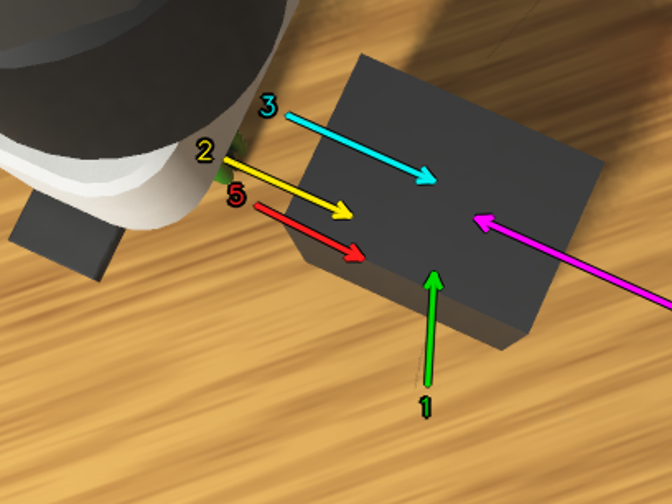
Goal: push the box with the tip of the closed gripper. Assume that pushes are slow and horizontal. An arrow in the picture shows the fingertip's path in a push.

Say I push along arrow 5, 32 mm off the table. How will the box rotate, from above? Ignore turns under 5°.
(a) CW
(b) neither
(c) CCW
c
